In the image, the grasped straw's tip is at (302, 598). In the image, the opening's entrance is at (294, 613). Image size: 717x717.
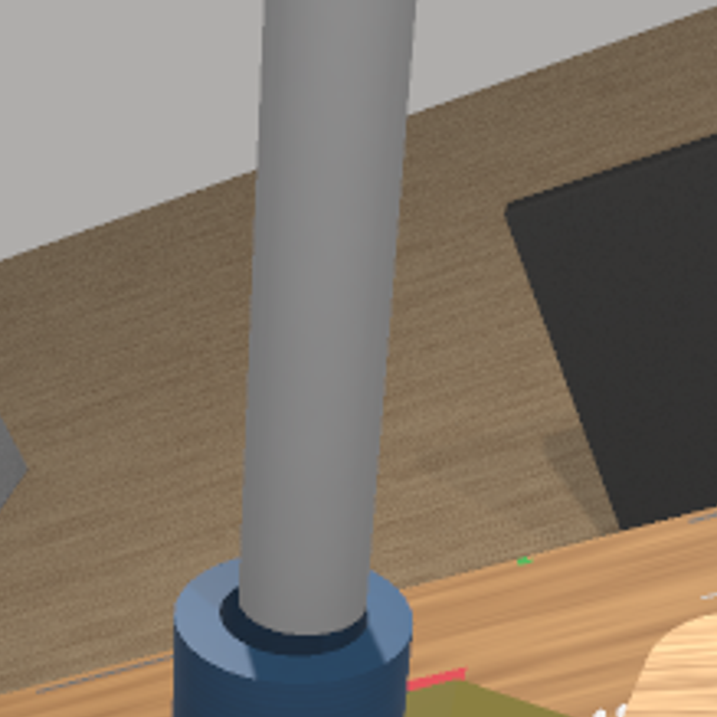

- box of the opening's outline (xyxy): [219, 574, 368, 656]
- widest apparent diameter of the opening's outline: 149 px
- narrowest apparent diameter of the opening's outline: 82 px
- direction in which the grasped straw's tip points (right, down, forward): [-0.07, 0.92, 0.39]
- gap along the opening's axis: 0.9 mm
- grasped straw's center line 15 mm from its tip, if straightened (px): (321, 263)
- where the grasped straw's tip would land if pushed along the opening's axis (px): (301, 616)
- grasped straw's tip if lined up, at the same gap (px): (295, 595)
